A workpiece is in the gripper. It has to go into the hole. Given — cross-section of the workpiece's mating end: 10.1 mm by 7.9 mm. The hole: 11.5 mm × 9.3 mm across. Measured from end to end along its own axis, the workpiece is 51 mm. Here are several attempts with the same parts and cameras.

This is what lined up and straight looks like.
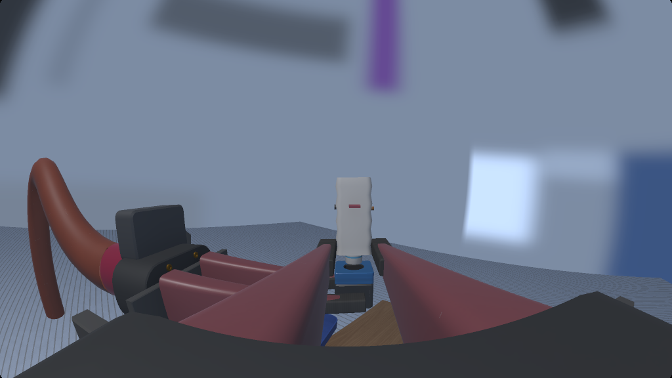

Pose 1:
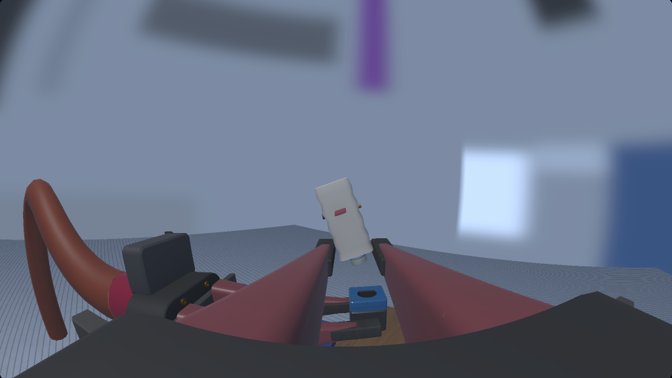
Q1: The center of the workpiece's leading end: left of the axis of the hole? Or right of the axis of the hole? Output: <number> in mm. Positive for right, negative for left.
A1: -4

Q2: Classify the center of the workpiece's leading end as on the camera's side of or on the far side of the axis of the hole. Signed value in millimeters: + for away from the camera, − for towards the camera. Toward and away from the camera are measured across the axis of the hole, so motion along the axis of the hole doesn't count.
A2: -1

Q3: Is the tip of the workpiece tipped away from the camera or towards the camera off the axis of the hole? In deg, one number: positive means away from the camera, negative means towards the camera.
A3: 5.7

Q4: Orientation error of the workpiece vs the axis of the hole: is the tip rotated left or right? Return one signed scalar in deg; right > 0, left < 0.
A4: 16.9

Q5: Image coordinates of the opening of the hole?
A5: (367, 293)

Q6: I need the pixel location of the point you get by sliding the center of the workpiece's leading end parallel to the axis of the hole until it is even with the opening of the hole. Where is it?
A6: (360, 294)

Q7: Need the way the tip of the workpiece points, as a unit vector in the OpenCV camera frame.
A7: [0.34, 0.94, 0.08]

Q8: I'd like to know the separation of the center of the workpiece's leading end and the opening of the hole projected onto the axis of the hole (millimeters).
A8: 22 mm

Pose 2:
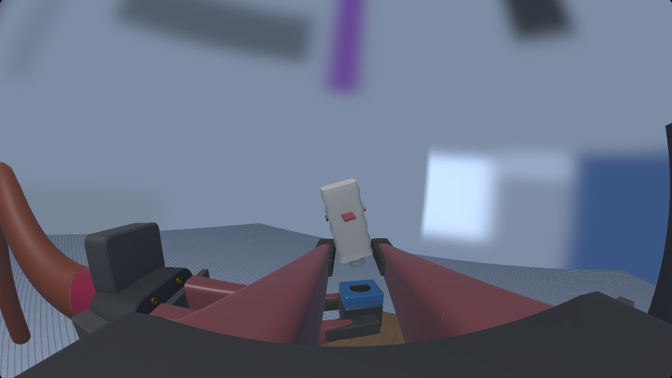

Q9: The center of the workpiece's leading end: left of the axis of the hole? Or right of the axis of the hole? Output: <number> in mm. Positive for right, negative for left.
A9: -2

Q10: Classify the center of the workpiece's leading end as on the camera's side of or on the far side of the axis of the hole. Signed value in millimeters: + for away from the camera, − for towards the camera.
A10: 9

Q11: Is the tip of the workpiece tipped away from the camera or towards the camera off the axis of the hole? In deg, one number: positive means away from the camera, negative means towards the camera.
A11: 13.8

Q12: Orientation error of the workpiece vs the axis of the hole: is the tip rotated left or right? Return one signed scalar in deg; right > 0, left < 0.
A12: 11.9

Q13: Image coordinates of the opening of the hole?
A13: (360, 287)

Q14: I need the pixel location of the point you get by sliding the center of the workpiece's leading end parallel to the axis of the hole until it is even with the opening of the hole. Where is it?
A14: (357, 281)

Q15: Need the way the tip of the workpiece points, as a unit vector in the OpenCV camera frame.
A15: [0.24, 0.94, 0.23]

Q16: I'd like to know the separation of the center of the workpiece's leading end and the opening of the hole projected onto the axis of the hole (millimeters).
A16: 13 mm

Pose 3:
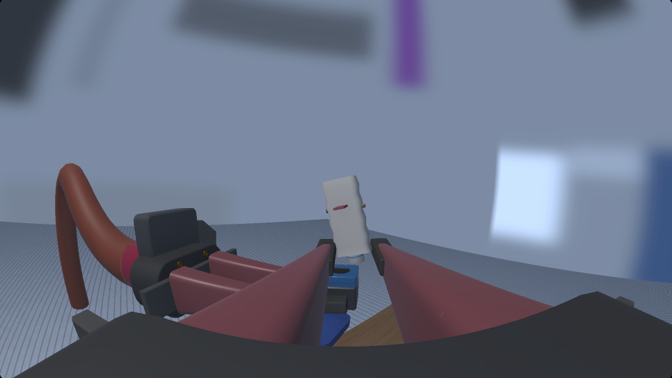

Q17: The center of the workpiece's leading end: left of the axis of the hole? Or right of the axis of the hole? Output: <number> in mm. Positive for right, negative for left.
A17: 10

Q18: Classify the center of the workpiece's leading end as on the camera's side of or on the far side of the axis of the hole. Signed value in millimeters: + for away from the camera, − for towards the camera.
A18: -9

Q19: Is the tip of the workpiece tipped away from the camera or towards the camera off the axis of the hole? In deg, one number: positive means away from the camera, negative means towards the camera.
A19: -1.5

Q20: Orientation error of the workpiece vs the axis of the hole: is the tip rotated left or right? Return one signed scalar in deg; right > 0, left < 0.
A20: 11.5

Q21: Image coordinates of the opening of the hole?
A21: (340, 270)

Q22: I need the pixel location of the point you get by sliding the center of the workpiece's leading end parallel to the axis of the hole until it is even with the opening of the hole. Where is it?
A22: (356, 275)

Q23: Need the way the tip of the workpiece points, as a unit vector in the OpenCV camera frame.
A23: [0.21, 0.98, -0.01]

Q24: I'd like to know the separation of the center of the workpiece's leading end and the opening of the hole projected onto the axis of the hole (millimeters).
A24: 9 mm
